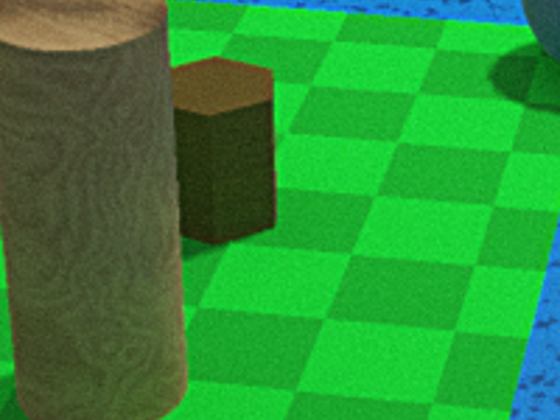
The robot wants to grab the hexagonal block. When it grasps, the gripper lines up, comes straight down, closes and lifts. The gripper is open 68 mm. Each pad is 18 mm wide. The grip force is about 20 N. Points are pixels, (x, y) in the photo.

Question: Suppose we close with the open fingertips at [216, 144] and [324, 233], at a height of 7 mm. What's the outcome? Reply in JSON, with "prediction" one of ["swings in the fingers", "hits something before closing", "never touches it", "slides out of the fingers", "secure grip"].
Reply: {"prediction": "secure grip"}
